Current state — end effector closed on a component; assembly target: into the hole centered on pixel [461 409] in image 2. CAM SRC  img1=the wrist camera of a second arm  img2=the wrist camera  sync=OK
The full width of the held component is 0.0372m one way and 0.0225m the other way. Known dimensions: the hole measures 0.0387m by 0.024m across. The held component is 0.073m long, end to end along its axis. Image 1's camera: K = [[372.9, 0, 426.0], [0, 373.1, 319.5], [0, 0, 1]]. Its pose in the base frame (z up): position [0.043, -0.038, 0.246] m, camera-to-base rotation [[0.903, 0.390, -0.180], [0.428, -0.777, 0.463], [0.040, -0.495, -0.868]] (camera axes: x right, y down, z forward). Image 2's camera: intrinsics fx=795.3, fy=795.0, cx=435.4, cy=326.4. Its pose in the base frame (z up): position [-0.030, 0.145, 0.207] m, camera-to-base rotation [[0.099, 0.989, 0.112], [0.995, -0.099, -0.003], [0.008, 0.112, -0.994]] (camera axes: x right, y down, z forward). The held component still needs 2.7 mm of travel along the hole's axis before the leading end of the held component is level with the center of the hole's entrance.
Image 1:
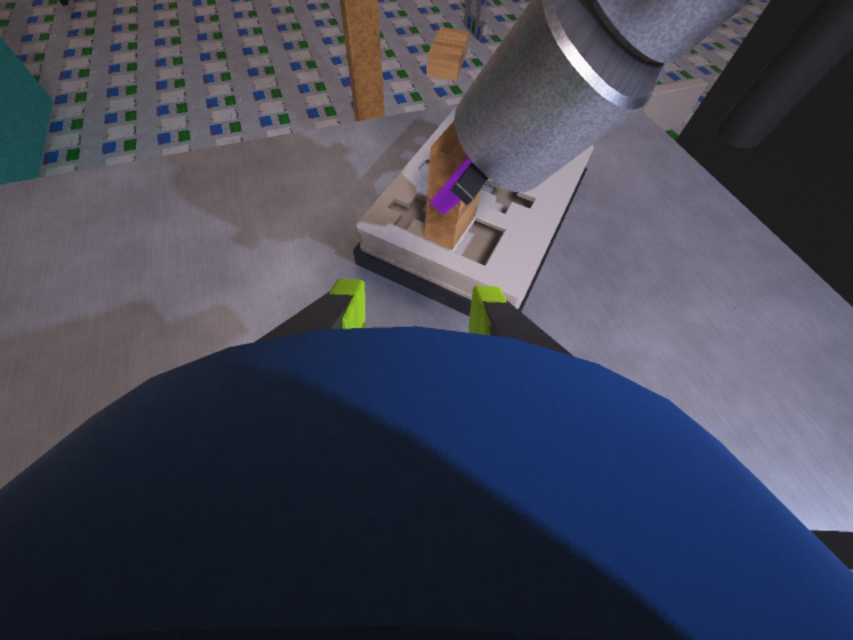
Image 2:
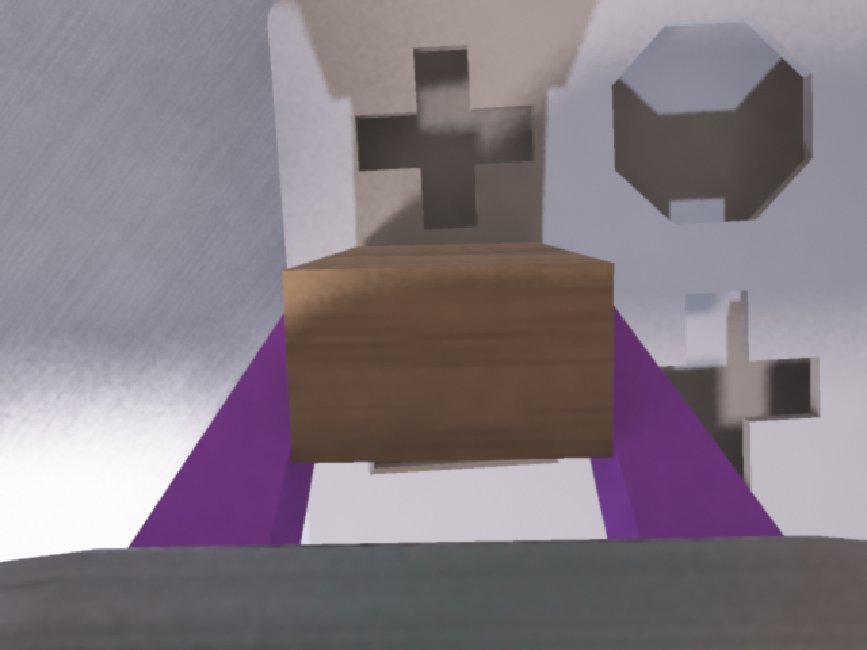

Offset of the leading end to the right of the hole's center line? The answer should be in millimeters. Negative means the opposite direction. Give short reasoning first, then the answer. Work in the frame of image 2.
Leading end at [448, 299], hole at [461, 409]
Gap along the axis ≈ 2.7 mm
Pushed straight in, it lands at [447, 298]
Its miss has a component of 13.9 px left
Scale that way ≈ 4.77 px/mm
Offset = 13.9 / 4.77 = 2.9 mm
=> -2.9
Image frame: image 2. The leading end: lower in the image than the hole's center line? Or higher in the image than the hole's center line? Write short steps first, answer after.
Leading end at [448, 299], hole at [461, 409]
Gap along the axis ≈ 2.7 mm
Pushed straight in, it lands at [447, 298]
Its miss has a component of 110.3 px toward the top of the picture
Scale that way ≈ 4.72 px/mm
Offset = 110.3 / 4.72 = 23.4 mm
=> higher
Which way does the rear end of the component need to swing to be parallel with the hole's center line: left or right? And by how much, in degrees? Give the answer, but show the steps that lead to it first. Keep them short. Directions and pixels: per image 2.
Leading end at [448, 299]
50 mm back along its center line: [449, 336]
If it were straight, that would be at [456, 327]
The difference has a component of 7.3 px left
At about 7.03 px/mm, that's 7.3 / 7.03 = 1.0 mm
Its rear end leans asin(1.0 / 50) = 1° that way, so its leading end points right
=> right, 1 degree
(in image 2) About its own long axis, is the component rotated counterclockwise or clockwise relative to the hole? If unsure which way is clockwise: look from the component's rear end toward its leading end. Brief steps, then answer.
Across its leading end, its midline runs from [357, 301] to [539, 297]
Matched to the hole, that would run from [357, 305] to [539, 294]
So it's rolled about 2° clockwise
=> clockwise
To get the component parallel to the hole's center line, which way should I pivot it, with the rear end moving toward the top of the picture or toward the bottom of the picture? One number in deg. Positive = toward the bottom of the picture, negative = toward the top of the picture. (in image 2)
-1
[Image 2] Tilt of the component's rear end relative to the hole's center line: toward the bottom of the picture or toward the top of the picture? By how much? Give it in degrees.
down, 1 degree
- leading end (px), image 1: [450, 226]
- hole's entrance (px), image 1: [480, 239]
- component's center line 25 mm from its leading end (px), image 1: [454, 200]
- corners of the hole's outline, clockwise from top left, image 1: [475, 216], [505, 228], [484, 264], [453, 251]
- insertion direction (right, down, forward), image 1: [-0.04, 0.49, 0.87]
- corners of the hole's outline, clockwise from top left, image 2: [366, 358], [550, 347], [555, 458], [374, 469]
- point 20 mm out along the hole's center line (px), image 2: [465, 432]
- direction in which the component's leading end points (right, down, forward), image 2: [0.01, -0.14, 0.99]
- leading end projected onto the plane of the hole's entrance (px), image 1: [450, 228]
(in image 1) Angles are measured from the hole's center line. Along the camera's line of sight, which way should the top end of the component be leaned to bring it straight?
Away from the camera
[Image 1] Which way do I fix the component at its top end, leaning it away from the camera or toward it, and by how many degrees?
Away from the camera, 2°
